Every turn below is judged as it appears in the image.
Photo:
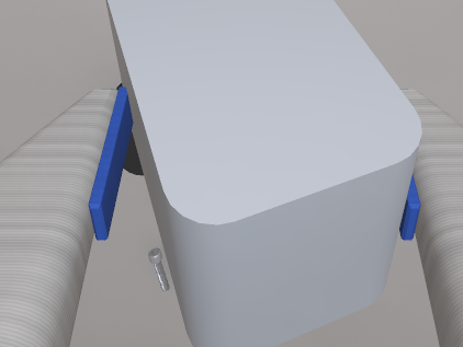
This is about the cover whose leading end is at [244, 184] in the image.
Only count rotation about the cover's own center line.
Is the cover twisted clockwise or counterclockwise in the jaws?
counterclockwise
